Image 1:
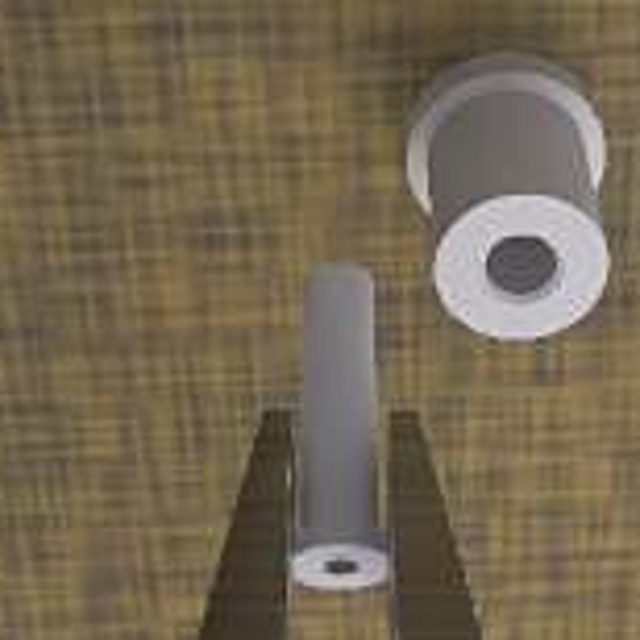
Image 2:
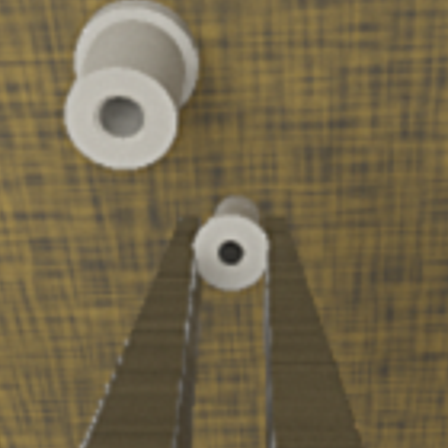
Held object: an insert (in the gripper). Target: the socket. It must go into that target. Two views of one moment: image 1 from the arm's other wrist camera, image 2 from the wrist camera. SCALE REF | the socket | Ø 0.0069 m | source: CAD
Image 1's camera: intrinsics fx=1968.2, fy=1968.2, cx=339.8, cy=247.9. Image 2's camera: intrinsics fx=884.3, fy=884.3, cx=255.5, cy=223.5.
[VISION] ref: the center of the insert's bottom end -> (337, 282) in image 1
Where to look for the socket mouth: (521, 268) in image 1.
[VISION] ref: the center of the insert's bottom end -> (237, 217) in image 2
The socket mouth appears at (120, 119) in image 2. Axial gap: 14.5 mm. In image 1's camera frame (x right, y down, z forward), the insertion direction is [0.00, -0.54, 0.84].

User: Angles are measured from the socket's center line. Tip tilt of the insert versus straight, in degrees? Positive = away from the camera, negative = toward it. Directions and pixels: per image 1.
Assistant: -23°

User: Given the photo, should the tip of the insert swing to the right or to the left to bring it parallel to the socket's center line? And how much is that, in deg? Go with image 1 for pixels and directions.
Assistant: 1° left

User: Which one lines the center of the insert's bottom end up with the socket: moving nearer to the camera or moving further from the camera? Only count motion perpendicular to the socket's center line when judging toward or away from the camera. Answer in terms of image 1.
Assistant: further

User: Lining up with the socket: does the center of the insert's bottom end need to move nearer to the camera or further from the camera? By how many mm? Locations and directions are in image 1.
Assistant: 9.5 mm further

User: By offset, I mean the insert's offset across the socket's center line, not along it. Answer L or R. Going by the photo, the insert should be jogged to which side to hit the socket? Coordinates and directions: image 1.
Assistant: R

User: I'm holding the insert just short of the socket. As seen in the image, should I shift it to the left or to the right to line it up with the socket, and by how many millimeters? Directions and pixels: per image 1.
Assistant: To the right, 16.6 mm

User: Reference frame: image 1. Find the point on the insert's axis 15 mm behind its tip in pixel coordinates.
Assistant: (339, 437)

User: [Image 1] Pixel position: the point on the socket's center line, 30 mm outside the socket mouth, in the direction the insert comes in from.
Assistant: (549, 470)

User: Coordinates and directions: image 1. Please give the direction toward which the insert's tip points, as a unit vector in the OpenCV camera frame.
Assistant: [-0.01, -0.83, 0.56]

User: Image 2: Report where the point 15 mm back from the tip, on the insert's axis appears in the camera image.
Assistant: (234, 235)

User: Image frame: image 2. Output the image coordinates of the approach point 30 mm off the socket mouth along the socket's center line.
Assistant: (89, 228)

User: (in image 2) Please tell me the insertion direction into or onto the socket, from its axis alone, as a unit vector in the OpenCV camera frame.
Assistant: [0.00, -0.53, 0.85]

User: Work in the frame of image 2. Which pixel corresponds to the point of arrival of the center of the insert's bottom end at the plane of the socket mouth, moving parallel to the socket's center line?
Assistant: (238, 168)

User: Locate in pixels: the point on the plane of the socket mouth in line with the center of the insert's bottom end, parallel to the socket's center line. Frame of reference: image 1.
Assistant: (337, 195)

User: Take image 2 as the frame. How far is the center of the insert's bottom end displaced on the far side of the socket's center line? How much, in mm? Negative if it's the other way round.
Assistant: 4.9

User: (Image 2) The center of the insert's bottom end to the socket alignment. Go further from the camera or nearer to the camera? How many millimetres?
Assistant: 4.9 mm nearer

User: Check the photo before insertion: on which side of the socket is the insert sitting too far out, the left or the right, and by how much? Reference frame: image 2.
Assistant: The right, 18.5 mm

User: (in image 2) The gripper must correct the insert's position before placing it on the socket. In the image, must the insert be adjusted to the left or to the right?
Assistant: To the left
